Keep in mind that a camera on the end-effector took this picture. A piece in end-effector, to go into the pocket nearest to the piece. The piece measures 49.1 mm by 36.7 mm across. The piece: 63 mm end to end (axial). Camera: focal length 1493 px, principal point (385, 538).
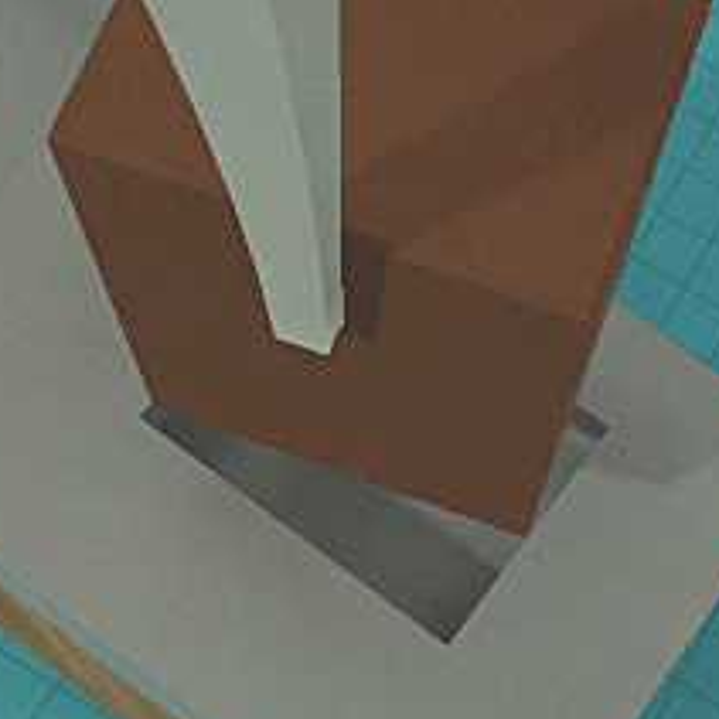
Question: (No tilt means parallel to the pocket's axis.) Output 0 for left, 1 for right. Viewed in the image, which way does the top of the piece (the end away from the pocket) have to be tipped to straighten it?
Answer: 1

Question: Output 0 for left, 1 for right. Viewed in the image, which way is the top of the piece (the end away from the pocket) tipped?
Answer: 0

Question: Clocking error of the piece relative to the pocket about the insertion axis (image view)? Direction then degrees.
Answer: CCW 15.8 deg

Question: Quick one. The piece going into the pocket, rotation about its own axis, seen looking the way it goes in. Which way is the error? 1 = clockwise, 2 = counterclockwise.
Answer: 2

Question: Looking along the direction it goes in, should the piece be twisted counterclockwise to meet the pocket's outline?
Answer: No.

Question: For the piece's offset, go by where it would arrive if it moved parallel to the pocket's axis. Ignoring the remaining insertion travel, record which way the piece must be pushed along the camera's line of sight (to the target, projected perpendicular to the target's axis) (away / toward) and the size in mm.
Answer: Toward, 5.9 mm

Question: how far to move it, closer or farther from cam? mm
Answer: closer, 5.9 mm

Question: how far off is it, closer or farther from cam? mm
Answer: farther, 5.9 mm
